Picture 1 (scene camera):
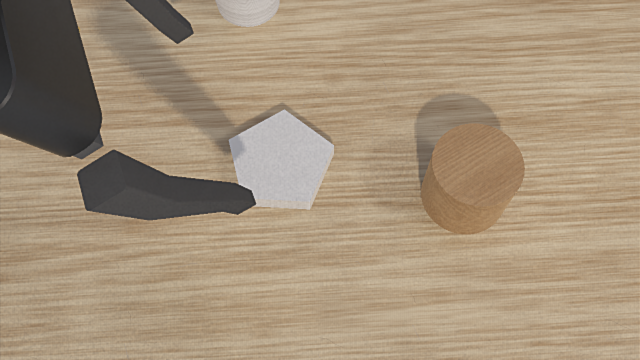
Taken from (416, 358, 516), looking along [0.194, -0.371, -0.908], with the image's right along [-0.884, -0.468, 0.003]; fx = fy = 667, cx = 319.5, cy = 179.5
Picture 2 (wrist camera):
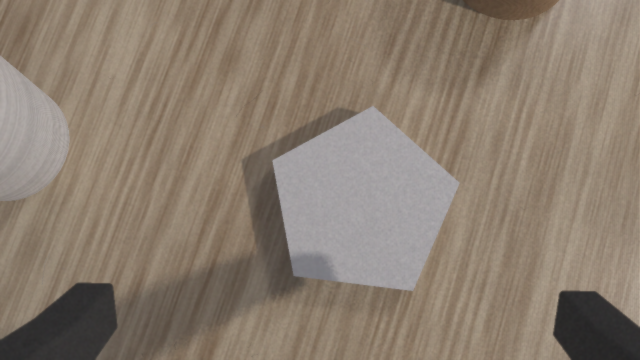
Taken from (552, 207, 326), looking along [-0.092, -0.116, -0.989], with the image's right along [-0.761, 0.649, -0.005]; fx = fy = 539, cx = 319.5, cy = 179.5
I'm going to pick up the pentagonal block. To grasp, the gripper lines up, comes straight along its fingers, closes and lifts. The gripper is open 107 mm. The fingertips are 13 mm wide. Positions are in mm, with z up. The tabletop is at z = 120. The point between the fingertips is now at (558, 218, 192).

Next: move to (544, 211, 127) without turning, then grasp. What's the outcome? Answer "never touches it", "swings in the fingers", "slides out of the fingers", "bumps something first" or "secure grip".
secure grip
